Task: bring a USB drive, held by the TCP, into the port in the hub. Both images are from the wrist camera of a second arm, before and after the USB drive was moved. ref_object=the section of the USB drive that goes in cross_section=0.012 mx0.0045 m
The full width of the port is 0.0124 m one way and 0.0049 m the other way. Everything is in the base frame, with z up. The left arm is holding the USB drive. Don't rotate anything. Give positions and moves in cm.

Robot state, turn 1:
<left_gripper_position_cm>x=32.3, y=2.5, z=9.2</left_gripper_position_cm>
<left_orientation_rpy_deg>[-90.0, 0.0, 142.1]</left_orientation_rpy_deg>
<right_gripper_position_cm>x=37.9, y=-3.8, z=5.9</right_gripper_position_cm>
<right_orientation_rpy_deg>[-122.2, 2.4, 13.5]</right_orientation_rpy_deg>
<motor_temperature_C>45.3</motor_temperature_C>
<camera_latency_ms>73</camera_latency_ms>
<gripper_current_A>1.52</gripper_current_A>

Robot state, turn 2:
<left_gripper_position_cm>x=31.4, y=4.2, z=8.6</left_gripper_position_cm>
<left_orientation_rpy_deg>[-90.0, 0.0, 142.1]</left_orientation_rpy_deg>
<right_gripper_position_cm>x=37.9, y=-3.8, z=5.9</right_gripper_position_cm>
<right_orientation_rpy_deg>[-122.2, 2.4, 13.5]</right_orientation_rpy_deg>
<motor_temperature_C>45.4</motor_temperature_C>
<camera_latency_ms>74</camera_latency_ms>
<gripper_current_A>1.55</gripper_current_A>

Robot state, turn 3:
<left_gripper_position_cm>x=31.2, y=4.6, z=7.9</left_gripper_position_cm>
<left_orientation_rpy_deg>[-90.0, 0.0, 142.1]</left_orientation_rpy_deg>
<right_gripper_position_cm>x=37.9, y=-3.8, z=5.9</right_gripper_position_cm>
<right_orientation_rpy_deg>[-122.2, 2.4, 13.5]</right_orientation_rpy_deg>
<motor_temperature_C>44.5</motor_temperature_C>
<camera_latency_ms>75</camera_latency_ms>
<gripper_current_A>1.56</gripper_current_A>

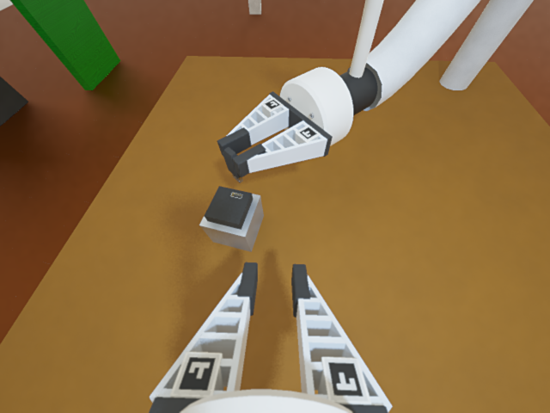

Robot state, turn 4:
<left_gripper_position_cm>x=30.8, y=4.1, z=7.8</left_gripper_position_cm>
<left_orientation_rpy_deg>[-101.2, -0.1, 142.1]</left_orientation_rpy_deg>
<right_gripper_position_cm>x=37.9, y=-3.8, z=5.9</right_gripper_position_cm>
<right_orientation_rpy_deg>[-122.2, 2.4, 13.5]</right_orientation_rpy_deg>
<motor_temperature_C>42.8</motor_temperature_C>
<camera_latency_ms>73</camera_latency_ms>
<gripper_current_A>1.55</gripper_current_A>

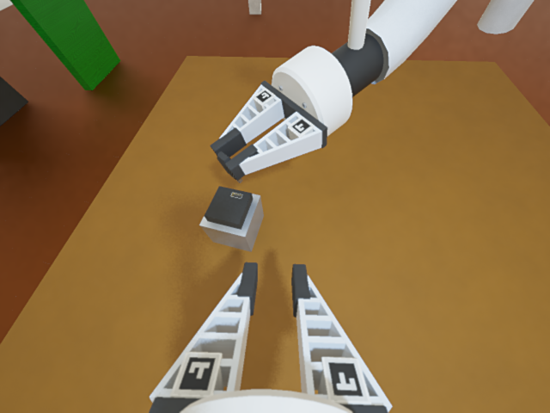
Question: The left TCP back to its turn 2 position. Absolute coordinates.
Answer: x=31.4, y=4.2, z=8.6
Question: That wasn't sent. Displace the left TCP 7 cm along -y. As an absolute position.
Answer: x=30.8, y=-2.9, z=7.8
